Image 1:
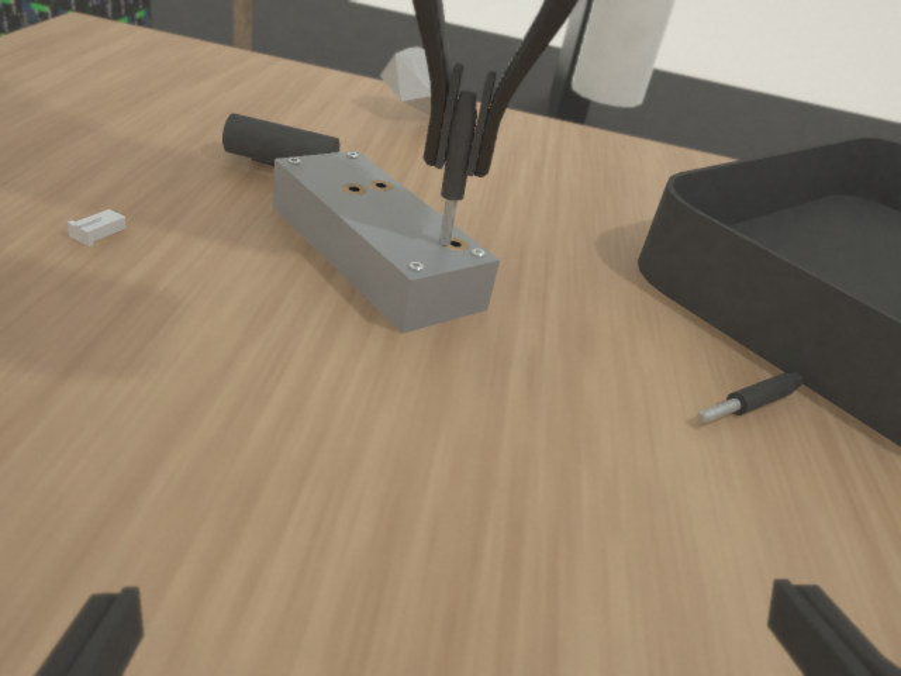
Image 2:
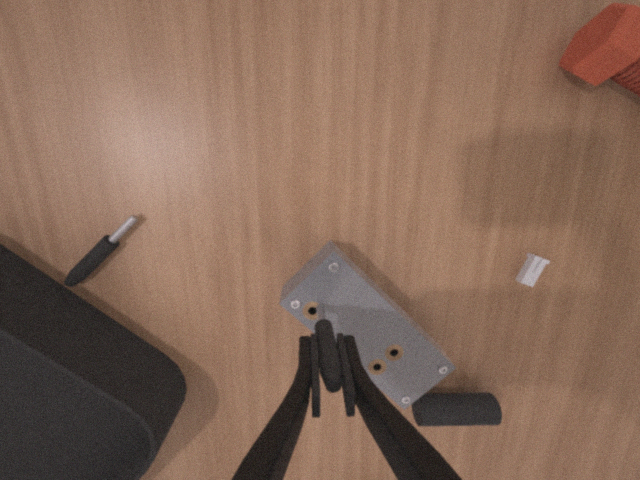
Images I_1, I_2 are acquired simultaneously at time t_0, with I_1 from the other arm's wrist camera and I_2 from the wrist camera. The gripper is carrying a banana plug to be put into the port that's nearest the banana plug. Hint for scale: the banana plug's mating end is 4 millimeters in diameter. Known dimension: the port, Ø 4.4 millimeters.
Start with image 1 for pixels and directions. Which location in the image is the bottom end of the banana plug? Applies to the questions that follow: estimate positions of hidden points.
(444, 244)
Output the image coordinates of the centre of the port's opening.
(455, 244)
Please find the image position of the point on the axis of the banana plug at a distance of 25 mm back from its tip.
(455, 175)
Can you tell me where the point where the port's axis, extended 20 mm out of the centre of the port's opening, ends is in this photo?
(466, 191)
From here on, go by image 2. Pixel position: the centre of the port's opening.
(312, 310)
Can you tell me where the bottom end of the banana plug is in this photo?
(319, 306)
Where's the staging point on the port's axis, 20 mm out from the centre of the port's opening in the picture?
(313, 334)
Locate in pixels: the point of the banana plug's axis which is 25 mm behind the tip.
(325, 336)
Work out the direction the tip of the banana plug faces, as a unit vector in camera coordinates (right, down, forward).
[-0.08, -0.26, 0.96]
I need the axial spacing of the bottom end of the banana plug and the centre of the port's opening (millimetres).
0
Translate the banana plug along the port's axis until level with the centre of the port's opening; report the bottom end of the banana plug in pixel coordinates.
(319, 306)
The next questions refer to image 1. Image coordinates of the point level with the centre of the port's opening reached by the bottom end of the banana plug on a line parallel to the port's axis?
(444, 244)
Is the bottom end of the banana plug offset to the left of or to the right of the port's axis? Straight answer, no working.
Left
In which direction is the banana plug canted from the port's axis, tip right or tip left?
Right
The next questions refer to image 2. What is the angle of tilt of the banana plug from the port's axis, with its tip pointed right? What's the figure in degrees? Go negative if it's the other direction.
-2
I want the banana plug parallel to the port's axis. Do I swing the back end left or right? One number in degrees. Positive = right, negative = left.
-2
